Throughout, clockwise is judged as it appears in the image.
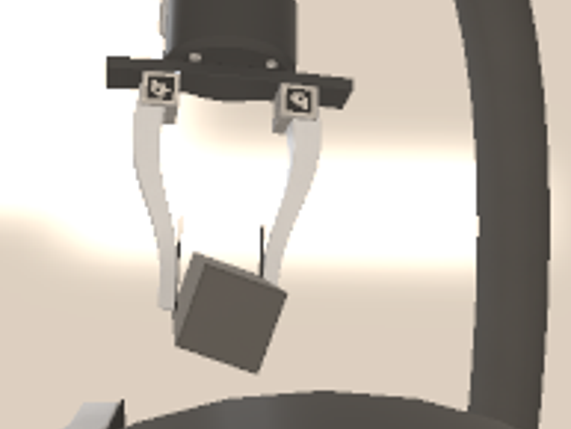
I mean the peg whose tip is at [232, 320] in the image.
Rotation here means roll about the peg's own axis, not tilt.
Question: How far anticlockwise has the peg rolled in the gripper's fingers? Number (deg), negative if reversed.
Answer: -15.5

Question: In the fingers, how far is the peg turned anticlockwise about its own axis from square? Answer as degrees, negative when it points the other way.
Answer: -15.5
